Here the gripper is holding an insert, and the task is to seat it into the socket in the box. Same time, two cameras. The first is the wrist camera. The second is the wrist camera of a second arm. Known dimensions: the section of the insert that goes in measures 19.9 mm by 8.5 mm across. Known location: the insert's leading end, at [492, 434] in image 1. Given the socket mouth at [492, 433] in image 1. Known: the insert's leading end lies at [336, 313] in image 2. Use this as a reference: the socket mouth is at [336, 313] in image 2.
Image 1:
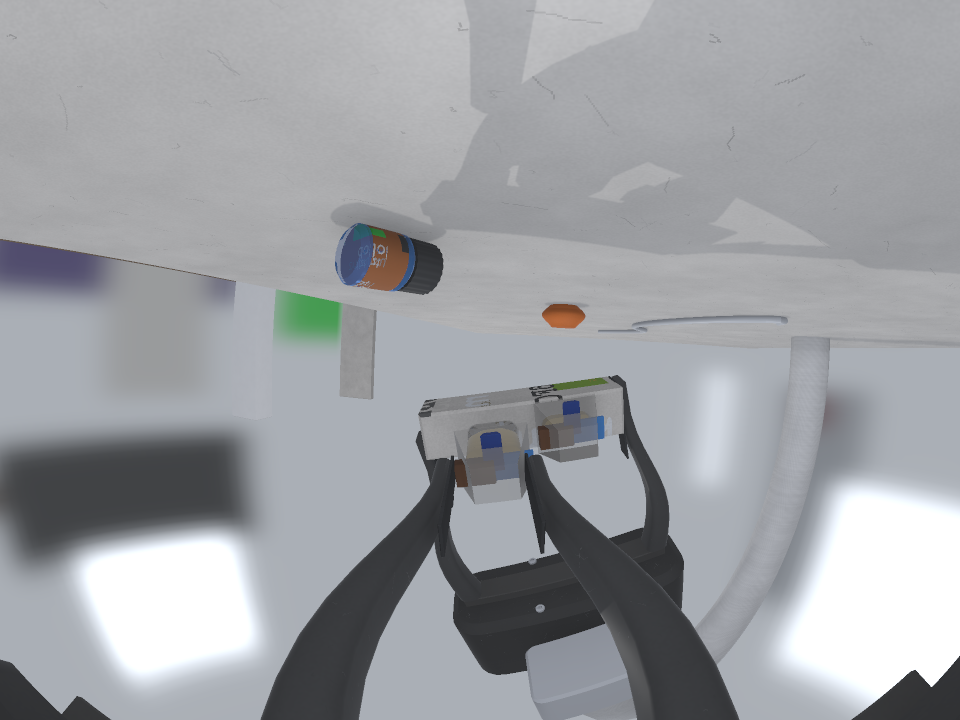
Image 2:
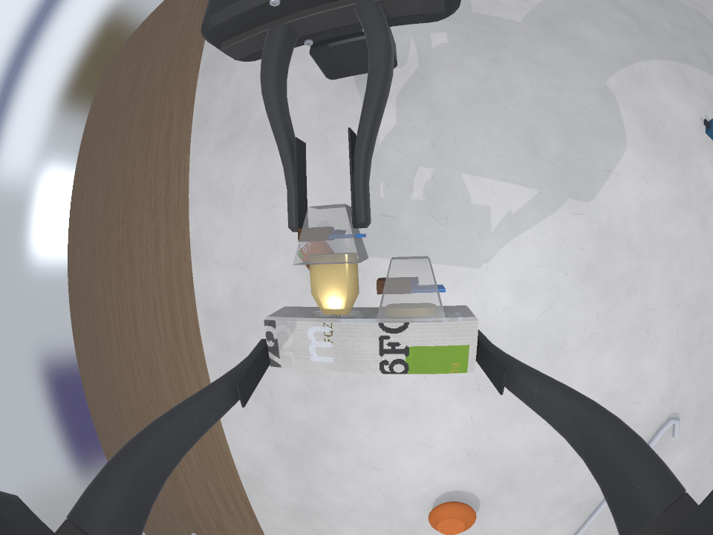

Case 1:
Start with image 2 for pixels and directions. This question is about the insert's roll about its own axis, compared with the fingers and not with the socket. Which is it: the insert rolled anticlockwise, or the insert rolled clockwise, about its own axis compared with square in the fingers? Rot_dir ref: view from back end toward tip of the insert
Anticlockwise
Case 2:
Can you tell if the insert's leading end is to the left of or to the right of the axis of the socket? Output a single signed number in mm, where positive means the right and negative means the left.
-0.1
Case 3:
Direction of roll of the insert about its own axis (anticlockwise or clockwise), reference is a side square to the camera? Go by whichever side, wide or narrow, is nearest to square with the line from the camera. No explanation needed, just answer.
Clockwise
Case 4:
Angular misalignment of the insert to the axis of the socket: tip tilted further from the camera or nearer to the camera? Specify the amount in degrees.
0°
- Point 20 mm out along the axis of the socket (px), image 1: [494, 453]
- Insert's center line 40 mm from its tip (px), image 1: [495, 480]
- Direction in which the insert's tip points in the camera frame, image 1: [0.01, -0.17, 0.99]
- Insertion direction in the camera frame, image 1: [0.01, -0.17, 0.99]
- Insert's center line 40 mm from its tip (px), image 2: [330, 214]
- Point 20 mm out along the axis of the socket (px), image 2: [333, 264]
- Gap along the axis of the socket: 0.2 mm
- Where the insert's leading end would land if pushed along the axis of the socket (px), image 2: [336, 313]
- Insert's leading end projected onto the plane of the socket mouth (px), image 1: [492, 434]
